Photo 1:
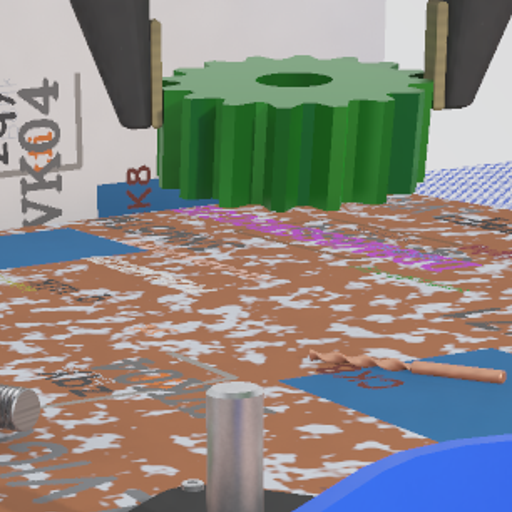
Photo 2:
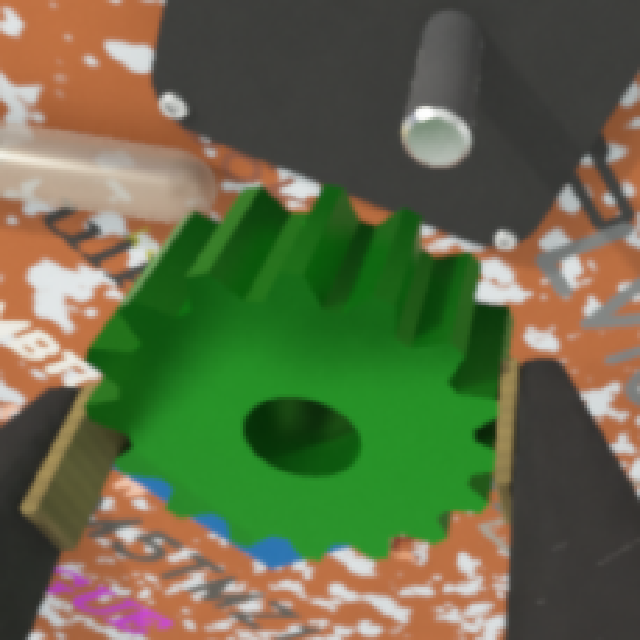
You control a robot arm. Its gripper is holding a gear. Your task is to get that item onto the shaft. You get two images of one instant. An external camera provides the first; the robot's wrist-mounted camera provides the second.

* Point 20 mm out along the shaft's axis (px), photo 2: (422, 219)
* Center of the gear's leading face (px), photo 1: (288, 177)
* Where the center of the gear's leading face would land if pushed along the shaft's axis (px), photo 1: (286, 377)
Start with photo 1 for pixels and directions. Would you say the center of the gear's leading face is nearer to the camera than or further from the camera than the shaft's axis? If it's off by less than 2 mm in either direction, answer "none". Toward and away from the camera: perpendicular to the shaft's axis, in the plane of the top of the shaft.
Further
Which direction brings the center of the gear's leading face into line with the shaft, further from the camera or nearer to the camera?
Nearer
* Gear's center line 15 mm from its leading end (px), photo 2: (309, 420)
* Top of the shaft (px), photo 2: (435, 141)
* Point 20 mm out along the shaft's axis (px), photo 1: (234, 284)
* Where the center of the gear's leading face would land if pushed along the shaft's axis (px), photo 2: (378, 176)
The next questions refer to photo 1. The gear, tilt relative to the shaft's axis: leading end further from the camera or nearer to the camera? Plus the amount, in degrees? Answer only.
Further, 7 degrees
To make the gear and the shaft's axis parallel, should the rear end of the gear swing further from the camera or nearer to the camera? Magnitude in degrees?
Further, 7 degrees
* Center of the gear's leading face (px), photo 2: (338, 343)
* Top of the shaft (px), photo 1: (234, 387)
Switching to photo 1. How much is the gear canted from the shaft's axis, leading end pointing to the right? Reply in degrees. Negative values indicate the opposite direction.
-3
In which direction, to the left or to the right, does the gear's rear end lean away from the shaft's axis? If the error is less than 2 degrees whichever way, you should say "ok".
Right
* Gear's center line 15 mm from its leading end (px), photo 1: (293, 96)
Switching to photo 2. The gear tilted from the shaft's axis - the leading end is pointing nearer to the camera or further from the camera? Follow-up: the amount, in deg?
Further, 6 degrees
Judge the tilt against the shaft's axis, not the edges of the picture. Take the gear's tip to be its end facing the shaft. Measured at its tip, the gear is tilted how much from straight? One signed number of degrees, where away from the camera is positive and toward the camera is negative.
+6°
